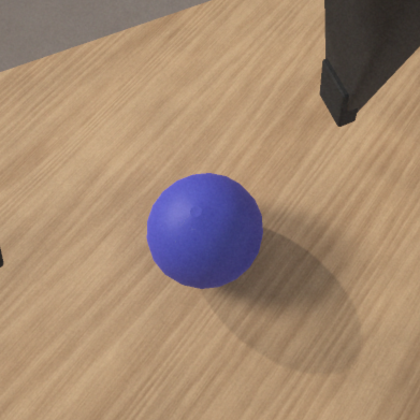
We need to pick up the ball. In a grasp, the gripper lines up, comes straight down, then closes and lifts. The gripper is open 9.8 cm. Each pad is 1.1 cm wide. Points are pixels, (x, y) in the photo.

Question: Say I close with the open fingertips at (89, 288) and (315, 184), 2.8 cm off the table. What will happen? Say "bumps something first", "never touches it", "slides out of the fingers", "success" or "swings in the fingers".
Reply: success
